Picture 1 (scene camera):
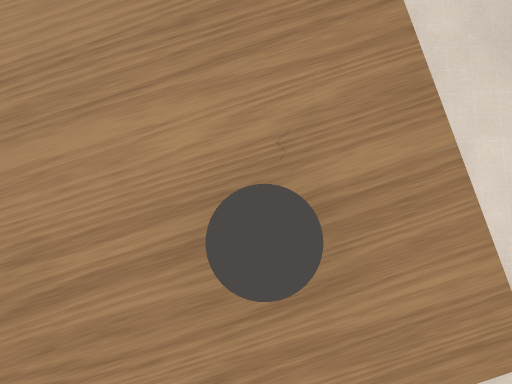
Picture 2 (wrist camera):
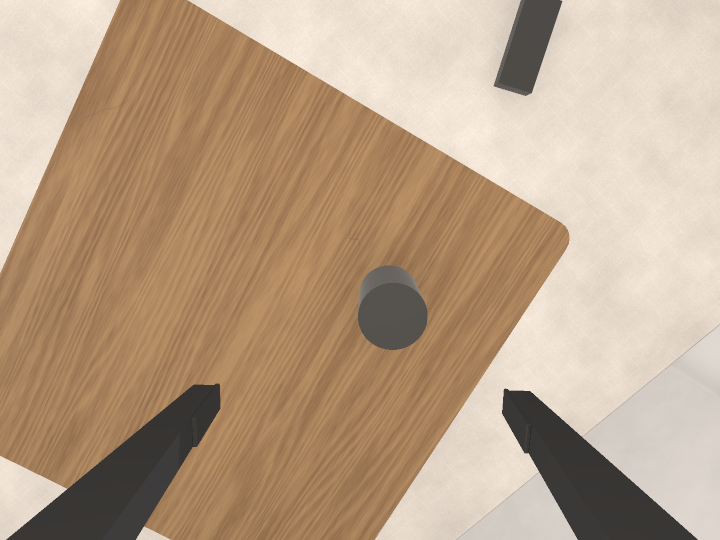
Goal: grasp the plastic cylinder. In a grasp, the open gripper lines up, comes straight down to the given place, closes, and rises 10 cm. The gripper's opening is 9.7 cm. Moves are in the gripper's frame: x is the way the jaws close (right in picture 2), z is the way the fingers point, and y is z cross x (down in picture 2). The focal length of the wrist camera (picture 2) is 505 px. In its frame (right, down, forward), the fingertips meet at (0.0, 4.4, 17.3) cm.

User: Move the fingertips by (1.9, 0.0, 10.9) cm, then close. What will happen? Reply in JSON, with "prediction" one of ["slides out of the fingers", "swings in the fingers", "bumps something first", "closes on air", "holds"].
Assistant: {"prediction": "holds"}
